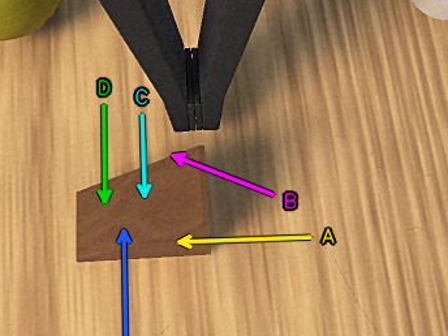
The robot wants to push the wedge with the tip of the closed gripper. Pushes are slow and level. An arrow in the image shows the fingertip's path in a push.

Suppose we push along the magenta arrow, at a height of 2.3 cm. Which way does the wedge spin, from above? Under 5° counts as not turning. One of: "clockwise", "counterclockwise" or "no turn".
counterclockwise

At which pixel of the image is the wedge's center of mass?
(158, 212)

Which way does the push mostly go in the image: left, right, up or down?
left
